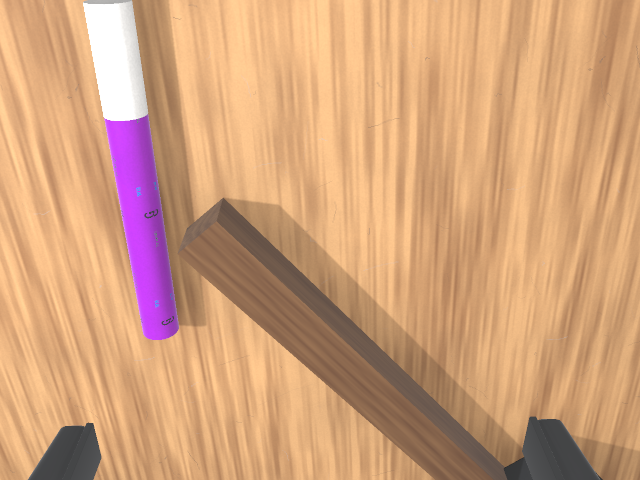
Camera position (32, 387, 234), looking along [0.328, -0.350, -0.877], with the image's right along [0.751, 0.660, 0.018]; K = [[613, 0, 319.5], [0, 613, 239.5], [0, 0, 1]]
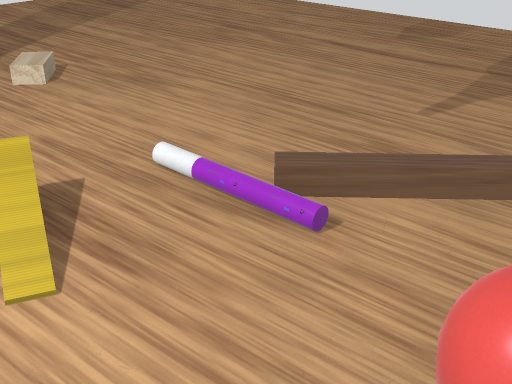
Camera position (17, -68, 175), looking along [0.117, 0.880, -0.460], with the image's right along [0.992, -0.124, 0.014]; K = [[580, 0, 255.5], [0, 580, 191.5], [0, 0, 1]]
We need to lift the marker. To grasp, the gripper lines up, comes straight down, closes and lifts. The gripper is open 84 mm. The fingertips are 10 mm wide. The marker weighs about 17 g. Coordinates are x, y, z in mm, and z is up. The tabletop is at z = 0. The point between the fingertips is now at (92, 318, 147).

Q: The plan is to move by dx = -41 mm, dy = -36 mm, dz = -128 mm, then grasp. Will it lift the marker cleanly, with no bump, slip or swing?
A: No
